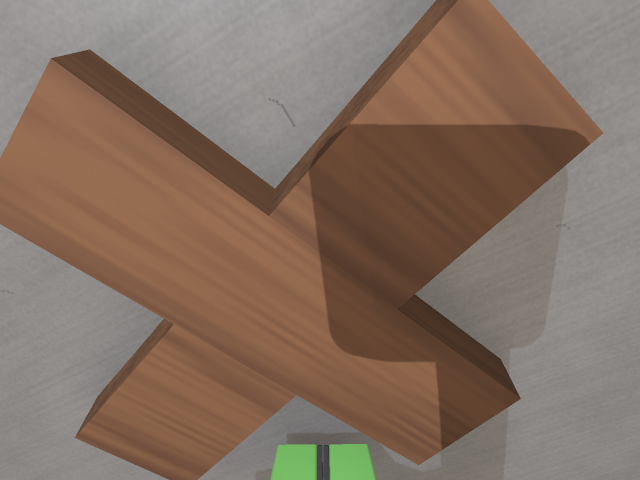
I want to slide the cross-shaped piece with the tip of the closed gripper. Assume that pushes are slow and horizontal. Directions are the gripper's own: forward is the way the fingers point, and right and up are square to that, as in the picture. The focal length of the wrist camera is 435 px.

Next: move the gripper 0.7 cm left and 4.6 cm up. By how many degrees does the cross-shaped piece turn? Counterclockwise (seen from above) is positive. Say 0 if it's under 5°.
0

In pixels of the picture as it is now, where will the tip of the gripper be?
[280, 308]
